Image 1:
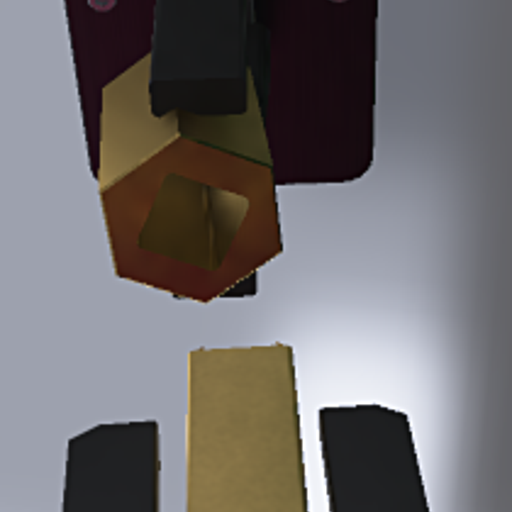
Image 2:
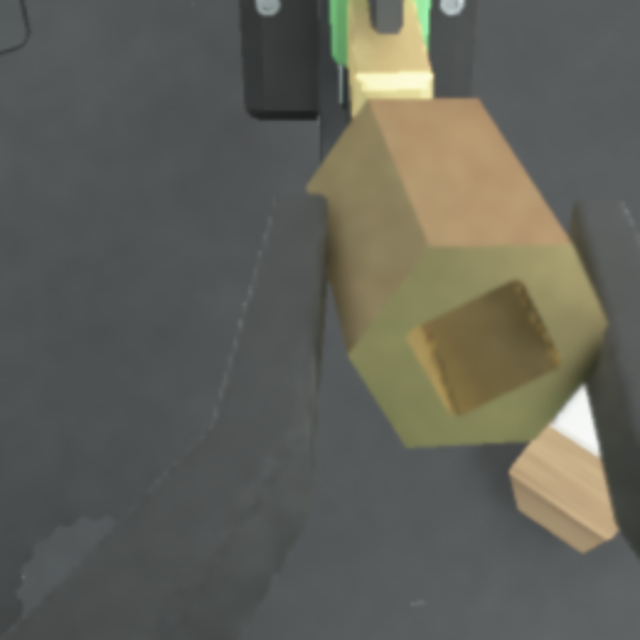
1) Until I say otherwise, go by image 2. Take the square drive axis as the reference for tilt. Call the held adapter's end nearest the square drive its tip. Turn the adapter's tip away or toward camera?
toward
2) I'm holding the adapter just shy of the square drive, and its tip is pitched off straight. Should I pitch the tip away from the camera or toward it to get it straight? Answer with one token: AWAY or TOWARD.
TOWARD
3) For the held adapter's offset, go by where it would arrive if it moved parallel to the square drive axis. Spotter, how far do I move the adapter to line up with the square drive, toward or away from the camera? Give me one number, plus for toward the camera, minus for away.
-4 mm
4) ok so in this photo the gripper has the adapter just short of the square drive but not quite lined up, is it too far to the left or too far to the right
too far to the right
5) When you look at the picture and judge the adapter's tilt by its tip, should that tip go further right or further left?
The tip should go further right.
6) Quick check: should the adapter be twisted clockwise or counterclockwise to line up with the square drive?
clockwise
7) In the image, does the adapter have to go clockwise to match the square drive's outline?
Yes.
